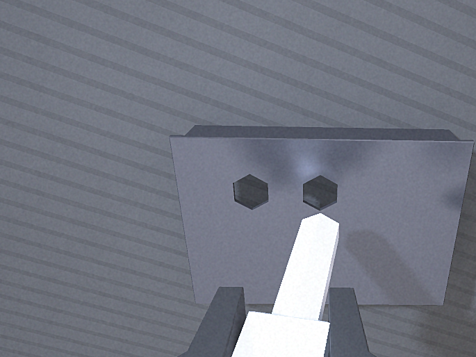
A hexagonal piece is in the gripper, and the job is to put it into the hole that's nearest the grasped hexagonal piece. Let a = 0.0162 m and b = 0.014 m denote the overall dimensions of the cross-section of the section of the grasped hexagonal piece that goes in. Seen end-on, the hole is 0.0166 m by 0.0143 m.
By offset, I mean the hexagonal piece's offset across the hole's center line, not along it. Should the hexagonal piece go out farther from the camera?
No
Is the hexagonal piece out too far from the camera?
Yes
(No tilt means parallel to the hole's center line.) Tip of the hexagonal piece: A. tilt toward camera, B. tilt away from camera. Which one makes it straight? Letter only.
B
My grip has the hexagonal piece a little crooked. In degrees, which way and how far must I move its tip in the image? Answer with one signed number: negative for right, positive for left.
10°
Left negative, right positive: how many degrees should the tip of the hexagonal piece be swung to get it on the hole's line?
-10°
